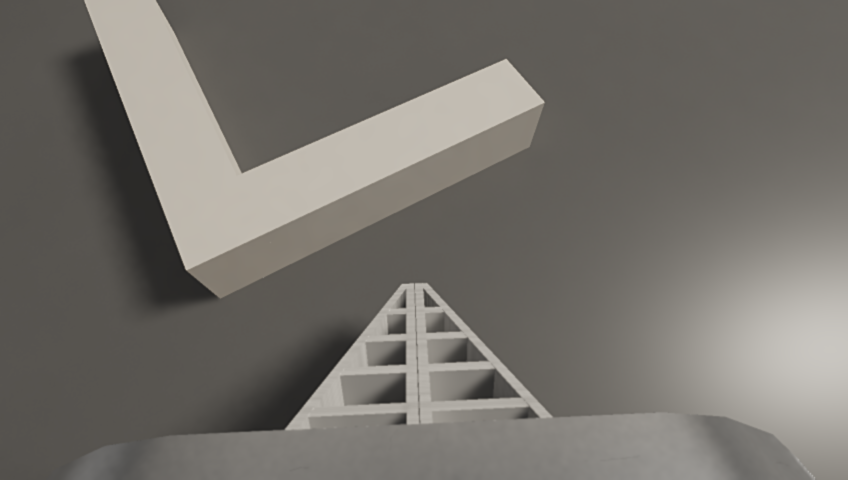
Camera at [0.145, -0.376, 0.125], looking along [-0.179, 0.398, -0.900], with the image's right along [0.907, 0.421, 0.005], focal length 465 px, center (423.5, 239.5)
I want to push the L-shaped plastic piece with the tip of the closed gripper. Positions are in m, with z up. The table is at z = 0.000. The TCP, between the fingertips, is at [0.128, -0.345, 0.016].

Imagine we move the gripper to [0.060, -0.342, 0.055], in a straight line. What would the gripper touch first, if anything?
Nothing

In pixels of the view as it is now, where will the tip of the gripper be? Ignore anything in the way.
[104, 89]

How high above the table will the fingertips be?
0.055 m

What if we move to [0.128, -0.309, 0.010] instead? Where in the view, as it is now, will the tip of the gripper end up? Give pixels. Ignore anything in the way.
[469, 200]

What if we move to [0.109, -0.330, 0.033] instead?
[367, 192]

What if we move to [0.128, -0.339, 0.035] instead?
[426, 250]
